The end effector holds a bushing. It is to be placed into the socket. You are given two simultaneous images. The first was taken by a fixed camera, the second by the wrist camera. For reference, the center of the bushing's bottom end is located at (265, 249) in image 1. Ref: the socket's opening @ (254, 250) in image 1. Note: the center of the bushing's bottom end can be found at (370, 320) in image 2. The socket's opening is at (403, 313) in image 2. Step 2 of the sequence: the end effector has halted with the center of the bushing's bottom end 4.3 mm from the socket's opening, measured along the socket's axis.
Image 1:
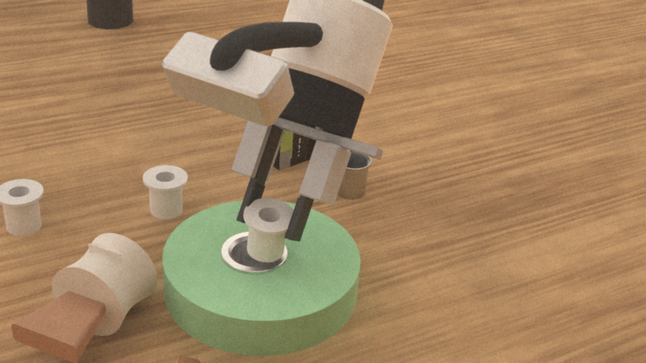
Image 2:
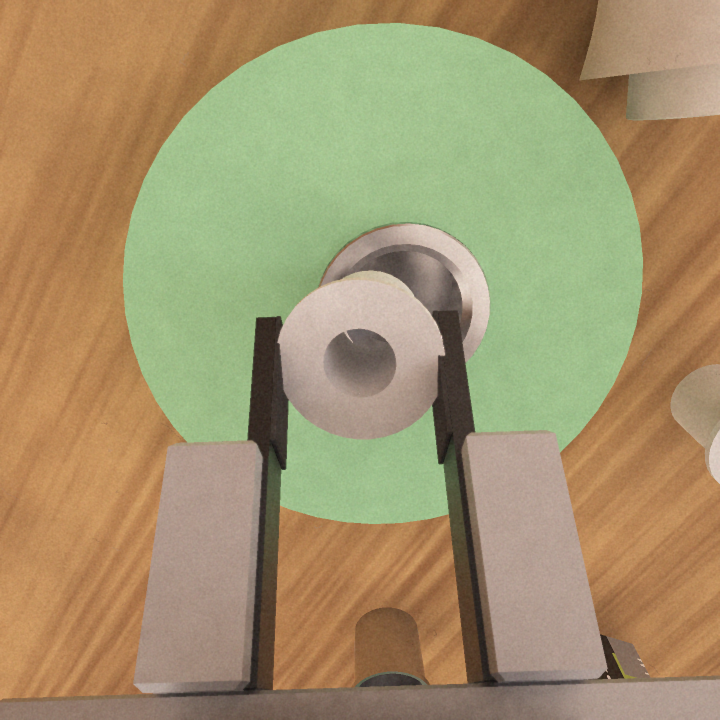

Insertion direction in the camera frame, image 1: [-0.07, 0.84, 0.53]
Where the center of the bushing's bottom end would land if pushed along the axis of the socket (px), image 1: (265, 254)
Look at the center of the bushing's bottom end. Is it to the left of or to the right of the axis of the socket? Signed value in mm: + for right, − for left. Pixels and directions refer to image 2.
-7.7
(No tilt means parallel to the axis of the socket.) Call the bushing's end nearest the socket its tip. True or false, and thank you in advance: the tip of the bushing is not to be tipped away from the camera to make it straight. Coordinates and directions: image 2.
True
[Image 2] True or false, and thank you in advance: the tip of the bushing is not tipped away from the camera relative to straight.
False
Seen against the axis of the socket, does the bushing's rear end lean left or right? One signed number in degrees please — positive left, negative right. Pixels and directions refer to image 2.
+5
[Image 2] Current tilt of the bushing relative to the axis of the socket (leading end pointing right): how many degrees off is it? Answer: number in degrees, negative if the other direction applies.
+5
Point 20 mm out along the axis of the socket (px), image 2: (411, 345)
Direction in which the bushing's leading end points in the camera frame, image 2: [0.09, -0.36, 0.93]
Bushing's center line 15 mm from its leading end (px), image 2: (365, 341)
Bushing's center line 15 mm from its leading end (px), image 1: (267, 231)
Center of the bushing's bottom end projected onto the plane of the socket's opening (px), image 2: (369, 314)
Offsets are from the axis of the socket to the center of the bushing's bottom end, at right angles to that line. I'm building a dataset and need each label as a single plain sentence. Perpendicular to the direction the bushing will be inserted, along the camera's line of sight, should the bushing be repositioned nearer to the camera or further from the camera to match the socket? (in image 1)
It should be repositioned further from the camera.
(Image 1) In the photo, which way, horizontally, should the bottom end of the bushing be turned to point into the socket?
Right
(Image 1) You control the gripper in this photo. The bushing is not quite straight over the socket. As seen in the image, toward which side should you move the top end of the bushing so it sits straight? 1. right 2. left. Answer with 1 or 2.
2
